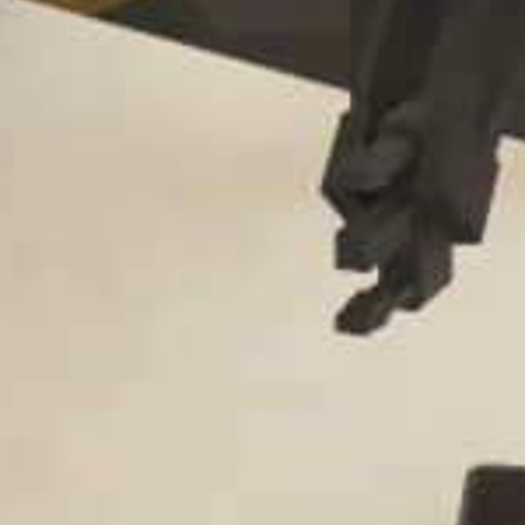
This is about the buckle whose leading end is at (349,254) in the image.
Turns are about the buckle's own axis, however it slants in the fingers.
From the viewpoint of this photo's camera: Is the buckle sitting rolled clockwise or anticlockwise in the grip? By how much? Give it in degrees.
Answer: 9° clockwise

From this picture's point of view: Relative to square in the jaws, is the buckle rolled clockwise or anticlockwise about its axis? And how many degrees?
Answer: 9° clockwise
